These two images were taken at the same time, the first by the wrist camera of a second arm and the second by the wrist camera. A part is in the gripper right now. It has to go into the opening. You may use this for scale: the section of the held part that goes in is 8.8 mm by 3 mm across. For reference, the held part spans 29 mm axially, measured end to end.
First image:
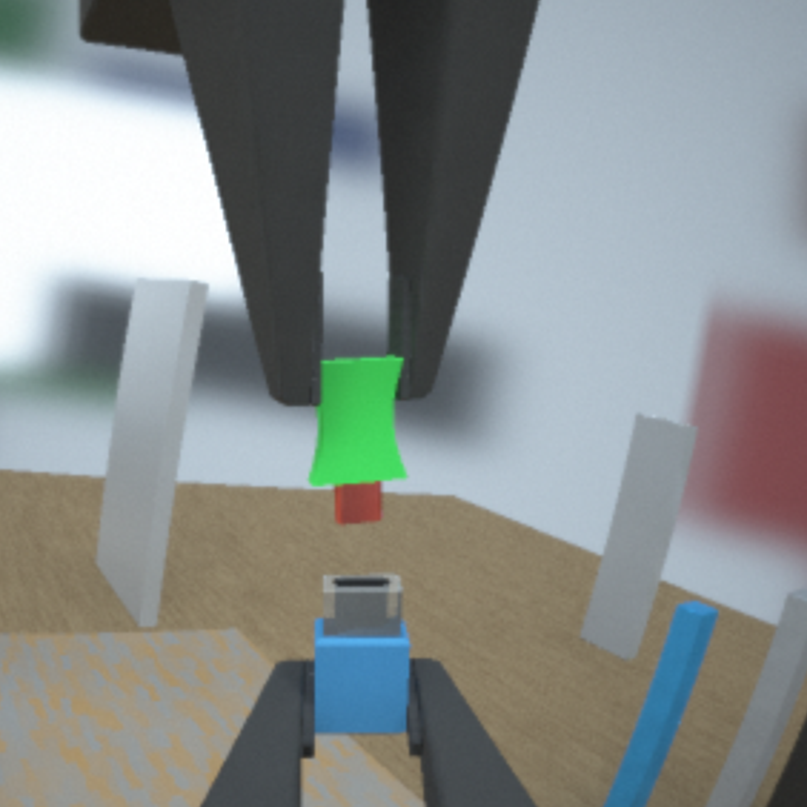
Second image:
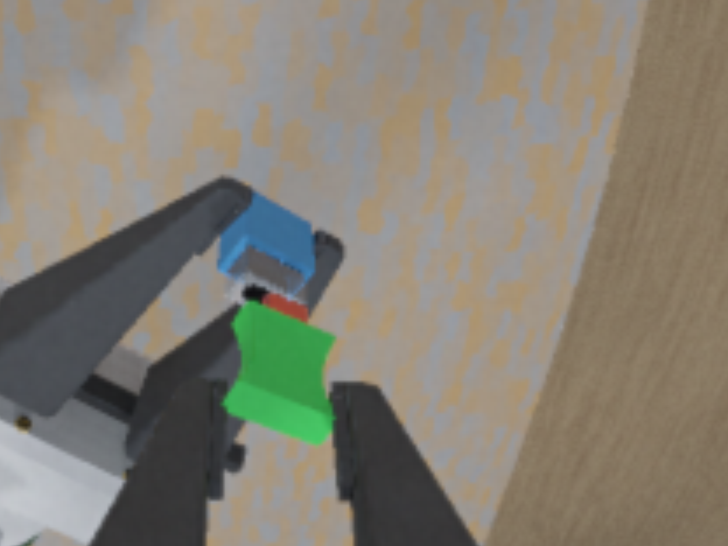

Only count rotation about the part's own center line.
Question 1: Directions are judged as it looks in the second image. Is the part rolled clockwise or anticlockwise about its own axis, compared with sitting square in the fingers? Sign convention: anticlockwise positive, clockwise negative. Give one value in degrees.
-24
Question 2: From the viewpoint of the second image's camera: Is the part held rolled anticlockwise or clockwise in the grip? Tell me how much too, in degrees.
clockwise, 24 deg
